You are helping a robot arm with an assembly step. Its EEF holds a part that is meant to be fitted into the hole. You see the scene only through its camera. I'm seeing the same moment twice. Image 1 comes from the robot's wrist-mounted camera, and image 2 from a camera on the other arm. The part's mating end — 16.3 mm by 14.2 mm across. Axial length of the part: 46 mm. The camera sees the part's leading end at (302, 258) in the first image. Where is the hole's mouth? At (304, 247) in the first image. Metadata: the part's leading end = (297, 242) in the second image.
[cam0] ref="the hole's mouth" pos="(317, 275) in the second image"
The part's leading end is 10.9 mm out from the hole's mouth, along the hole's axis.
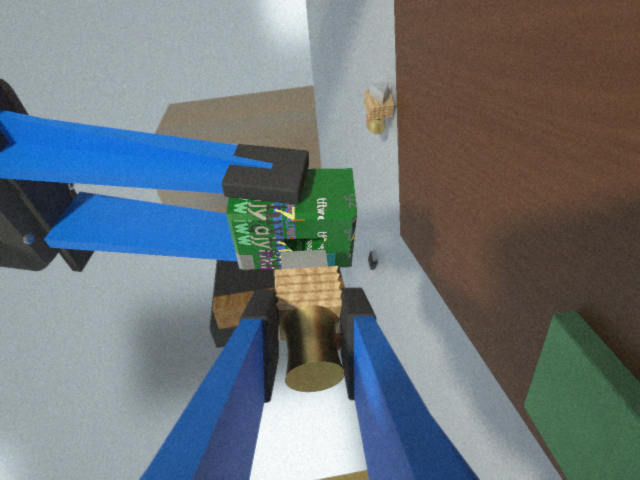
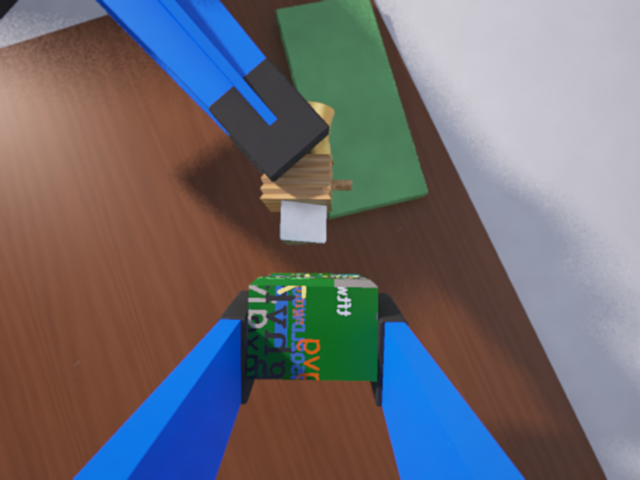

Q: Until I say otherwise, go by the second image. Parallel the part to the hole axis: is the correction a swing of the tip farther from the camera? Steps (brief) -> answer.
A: Tip at (297, 242)
20 mm back along its center line: (299, 184)
If it were straight, that would be at (298, 183)
The difference has a component of 0.8 px farther from the camera
At about 0.52 px/mm, that's 0.8 / 0.52 = 1.5 mm
Its back end leans asin(1.5 / 20) = 4° that way, so its tip points closer to the camera
So: yes
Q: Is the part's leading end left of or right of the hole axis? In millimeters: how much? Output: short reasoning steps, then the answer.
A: Tip at (297, 242), hole at (317, 275)
Gap along the axis ≈ 10.9 mm
Pushed straight in, it lands at (297, 275)
Its miss has a component of 21.0 px left
Scale that way ≈ 3.0 px/mm
Offset = 21.0 / 3.0 = 7.0 mm
So: left, 7.0 mm
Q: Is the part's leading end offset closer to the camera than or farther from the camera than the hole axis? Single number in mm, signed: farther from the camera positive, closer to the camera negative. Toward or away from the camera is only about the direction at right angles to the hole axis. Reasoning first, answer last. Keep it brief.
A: The second image: tip at (297, 242), hole at (317, 275)
The first image: tip at (302, 258), hole at (304, 247)
Let g be the gap along the axis, d the offset away from the second image's camera, and s the offset to the right in the second image
s ≈ -7.0 mm
In the second image it looks 10.9 mm out along the axis: 1.0 g + 0.04 d = 10.9
In the first image it looks -0.5 mm across the axis (right is positive): 1.0 d + 0.05 s = -0.5
Solving: g = 10.9 mm, d = -0.1 mm
So: -0.1
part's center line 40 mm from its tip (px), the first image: (313, 360)
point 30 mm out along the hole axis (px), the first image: (304, 313)
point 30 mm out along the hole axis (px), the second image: (319, 186)
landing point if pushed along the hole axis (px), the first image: (302, 235)
